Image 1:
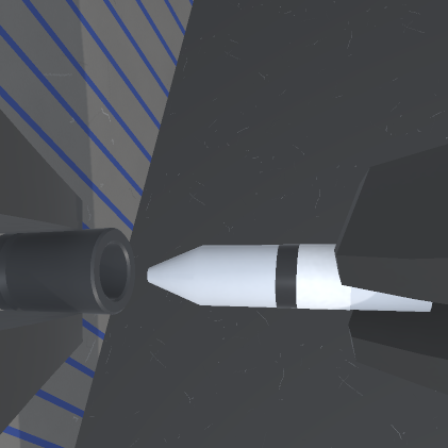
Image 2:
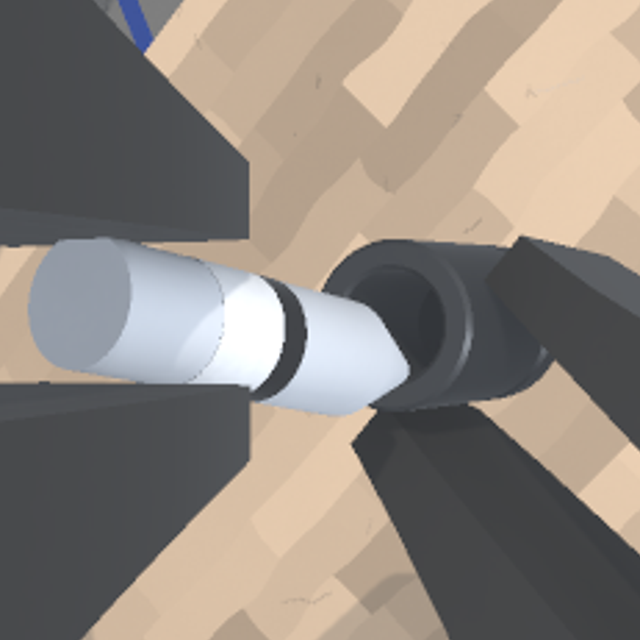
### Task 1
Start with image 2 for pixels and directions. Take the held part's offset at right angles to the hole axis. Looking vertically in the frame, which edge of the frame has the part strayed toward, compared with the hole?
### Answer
The bottom edge

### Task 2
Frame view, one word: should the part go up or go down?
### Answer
up

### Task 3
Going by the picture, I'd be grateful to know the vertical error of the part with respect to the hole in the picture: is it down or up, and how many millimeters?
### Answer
Down, 3.6 mm

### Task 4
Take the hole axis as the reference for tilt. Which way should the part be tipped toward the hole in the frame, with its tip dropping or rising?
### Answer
rising

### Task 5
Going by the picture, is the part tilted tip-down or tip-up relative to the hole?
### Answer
tip-down

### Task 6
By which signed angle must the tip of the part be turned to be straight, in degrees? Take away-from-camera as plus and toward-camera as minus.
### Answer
+8°

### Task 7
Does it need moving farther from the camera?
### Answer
Yes.
